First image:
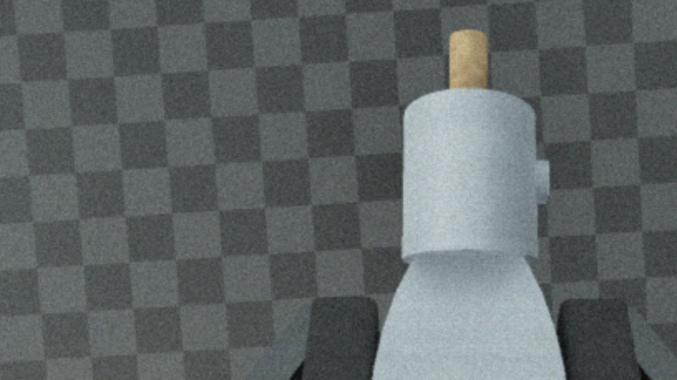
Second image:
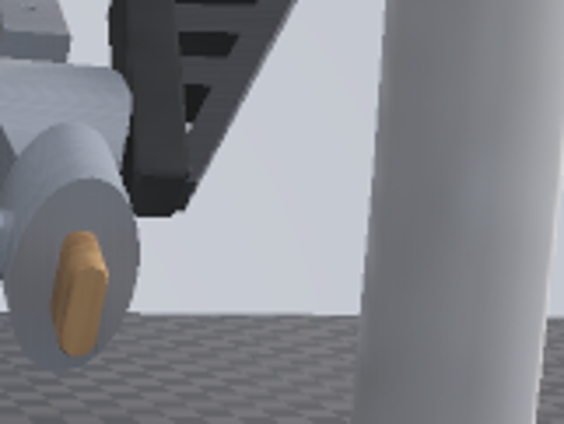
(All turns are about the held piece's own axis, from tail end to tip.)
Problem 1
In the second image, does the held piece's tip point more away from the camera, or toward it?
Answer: toward
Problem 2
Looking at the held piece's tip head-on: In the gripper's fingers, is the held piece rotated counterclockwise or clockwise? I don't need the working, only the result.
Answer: clockwise
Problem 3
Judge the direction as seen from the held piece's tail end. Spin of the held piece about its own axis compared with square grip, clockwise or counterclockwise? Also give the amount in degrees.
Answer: counterclockwise, 4°
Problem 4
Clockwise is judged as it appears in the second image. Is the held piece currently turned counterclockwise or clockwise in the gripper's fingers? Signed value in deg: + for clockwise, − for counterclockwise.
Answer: 4
